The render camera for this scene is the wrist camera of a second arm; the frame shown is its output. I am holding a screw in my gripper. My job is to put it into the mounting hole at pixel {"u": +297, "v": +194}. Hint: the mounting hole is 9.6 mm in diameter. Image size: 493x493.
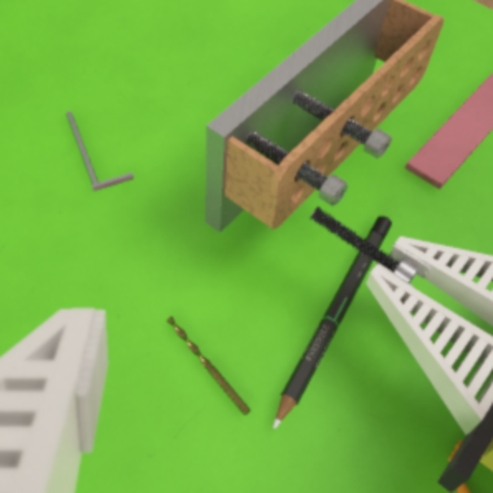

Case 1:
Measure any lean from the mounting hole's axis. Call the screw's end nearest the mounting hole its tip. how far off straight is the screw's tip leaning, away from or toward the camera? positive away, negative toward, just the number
-9°

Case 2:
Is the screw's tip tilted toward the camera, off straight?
Yes.

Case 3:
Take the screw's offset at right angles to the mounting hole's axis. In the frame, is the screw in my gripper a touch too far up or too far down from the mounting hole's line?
down

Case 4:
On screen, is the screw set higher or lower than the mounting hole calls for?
lower

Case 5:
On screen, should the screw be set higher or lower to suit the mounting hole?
higher
